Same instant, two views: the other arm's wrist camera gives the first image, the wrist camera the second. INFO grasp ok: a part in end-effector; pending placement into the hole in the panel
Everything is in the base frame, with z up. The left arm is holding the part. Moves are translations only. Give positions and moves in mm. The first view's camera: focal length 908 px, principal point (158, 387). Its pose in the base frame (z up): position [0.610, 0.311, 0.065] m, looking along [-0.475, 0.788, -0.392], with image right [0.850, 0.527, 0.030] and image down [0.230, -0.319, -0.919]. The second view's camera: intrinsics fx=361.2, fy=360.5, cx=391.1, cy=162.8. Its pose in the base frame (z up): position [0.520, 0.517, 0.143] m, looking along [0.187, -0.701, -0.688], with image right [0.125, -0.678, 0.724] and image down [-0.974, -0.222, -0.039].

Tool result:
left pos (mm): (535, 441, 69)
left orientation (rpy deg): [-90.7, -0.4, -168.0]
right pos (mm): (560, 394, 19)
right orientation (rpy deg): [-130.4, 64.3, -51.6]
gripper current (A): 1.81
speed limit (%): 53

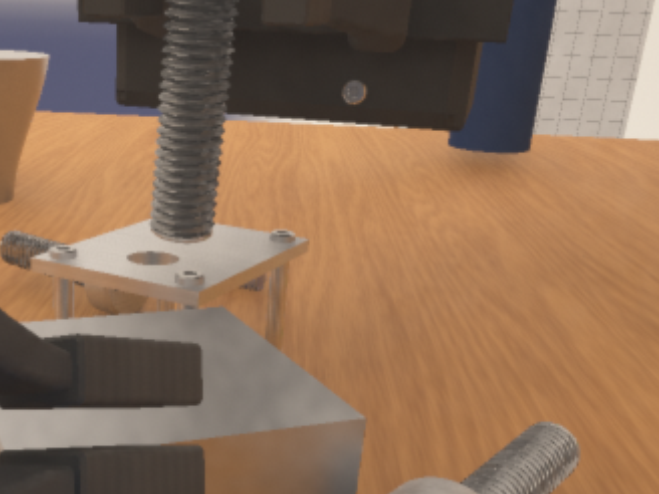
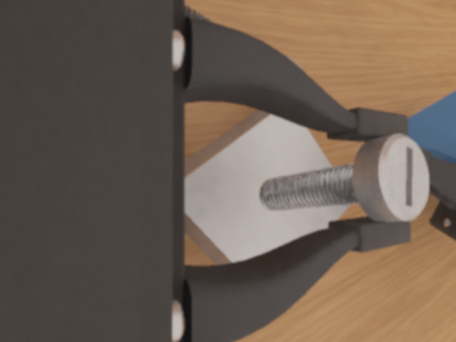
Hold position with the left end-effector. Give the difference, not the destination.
(0, 0, 0)
